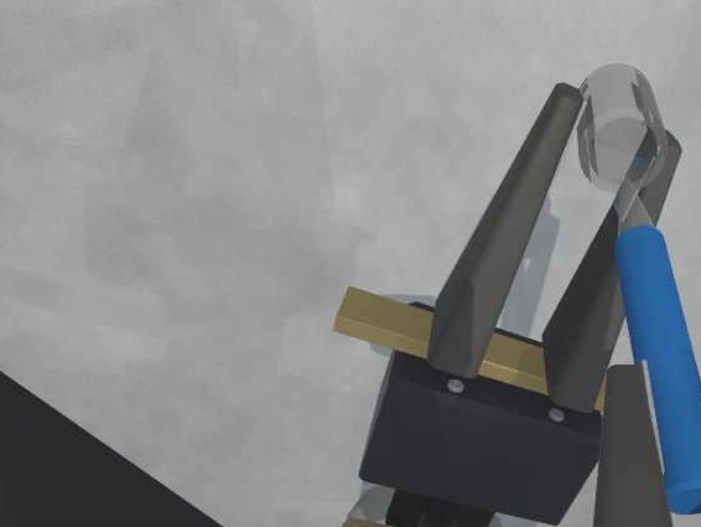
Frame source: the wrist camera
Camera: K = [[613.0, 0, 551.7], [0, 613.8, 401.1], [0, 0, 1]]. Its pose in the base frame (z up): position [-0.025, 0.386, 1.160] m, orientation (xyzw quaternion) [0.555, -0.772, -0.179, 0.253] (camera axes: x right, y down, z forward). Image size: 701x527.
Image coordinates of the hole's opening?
[623, 152]
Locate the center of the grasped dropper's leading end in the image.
[624, 179]
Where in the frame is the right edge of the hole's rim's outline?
[657, 143]
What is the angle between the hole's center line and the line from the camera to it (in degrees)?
25°
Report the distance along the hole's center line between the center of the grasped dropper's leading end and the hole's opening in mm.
0.7 mm
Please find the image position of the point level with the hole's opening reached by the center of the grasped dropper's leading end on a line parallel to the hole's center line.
[624, 178]
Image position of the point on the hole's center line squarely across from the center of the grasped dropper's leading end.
[623, 153]
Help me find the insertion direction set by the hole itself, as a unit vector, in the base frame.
[0.15, -0.23, -0.96]
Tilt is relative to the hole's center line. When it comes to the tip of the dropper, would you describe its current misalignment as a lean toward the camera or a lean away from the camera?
Toward
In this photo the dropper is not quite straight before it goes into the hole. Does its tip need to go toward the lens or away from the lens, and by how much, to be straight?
Away from the lens, 8°
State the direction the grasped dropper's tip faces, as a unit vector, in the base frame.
[0.28, -0.20, -0.94]
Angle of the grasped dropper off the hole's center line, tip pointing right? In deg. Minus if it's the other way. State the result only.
-1
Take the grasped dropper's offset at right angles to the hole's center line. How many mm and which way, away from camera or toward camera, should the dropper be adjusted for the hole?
6.7 mm toward the camera.
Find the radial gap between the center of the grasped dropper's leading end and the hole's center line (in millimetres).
6.7 mm
